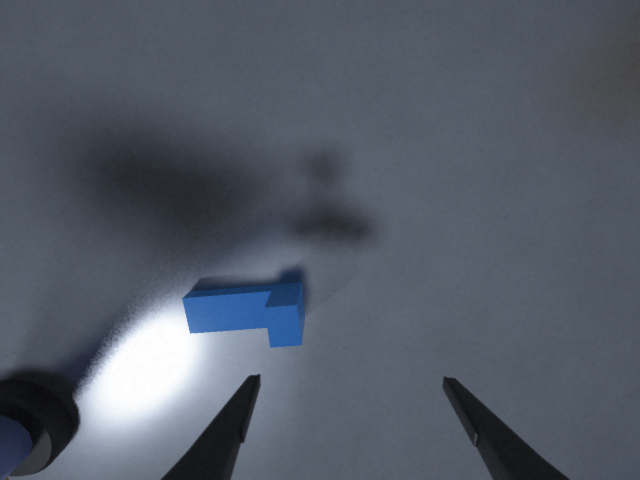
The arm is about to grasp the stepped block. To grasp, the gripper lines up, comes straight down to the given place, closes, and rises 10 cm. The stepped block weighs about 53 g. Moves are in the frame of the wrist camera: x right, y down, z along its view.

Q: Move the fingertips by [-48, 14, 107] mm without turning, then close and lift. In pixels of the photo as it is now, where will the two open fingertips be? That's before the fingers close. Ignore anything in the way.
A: [227, 333] and [326, 334]

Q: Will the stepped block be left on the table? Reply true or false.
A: true

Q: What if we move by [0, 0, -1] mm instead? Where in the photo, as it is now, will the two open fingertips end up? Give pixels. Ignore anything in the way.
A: [259, 380] and [442, 382]

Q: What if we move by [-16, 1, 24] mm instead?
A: [237, 358] and [390, 360]

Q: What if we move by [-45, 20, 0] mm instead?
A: [156, 424] and [337, 427]
